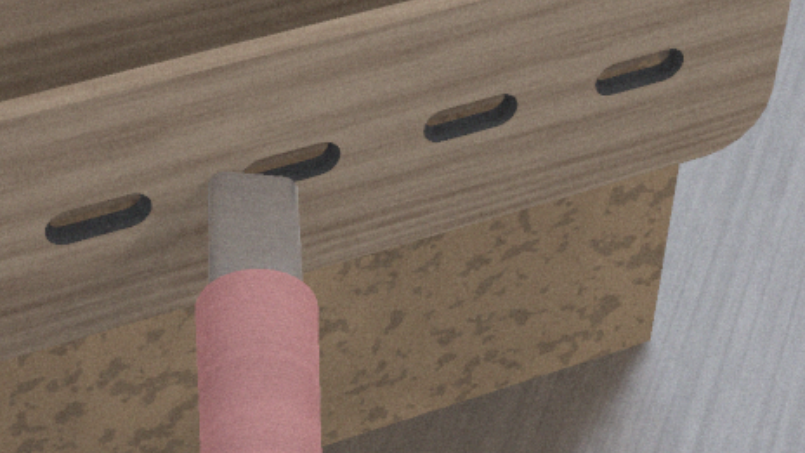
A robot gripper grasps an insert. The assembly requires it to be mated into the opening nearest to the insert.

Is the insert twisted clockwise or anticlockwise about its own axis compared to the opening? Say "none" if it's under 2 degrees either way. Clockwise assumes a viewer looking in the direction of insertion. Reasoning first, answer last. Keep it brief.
Across its tip, its midline runs from (211, 180) to (294, 187)
Matched to the opening, that would run from (210, 185) to (294, 181)
So it's rolled about 11° clockwise
Answer: Clockwise
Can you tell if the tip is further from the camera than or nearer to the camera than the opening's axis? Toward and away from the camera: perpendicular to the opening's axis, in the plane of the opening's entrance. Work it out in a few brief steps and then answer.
Tip at (252, 183), opening at (291, 167)
Gap along the axis ≈ 1.5 mm
Pushed straight in, it lands at (248, 174)
Its miss has a component of 12.8 px nearer to the camera
Scale that way ≈ 6.28 px/mm
Offset = 12.8 / 6.28 = 2.0 mm
Answer: Nearer
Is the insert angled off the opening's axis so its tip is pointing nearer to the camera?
No
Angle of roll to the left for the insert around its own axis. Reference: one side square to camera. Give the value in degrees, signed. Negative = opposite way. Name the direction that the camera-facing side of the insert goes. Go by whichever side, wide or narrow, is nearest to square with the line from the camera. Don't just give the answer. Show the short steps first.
Across its tip, its midline runs from (211, 180) to (294, 187)
Square to the camera, that would run from (210, 185) to (294, 182)
So it's rolled about 10° to the right
Answer: -10
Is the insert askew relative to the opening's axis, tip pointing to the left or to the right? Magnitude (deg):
Right, 16 degrees
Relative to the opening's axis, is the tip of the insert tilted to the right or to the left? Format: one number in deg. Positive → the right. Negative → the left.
16
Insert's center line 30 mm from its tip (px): (259, 400)
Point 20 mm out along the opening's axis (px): (359, 300)
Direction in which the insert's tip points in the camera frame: [-0.09, -0.59, 0.80]
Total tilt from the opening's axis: 18 degrees
